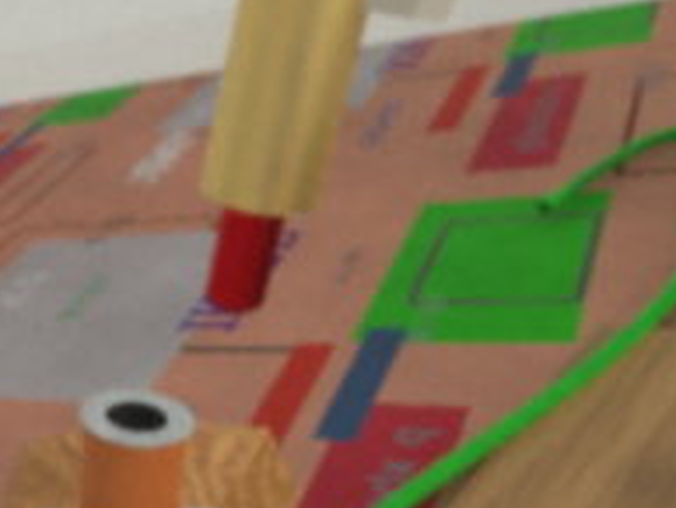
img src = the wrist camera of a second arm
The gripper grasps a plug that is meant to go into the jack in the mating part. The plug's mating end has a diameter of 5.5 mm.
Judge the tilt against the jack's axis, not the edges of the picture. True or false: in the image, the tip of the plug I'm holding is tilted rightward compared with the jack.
False
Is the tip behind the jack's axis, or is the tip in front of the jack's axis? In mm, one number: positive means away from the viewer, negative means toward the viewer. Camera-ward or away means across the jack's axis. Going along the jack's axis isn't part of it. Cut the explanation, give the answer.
+3.7
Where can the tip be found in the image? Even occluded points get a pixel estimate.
x=232, y=304
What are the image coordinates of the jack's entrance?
x=136, y=417
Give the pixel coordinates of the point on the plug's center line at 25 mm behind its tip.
x=295, y=36
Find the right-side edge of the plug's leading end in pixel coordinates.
x=253, y=308
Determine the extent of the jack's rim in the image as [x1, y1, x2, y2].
[104, 402, 168, 433]
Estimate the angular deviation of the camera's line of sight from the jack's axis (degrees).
60.7°
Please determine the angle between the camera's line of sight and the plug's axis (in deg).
66.3°
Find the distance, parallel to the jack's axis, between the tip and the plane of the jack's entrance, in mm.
11.2 mm
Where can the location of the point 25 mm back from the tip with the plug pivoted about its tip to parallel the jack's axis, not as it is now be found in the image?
x=267, y=33
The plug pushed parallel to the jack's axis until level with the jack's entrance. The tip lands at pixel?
x=218, y=409
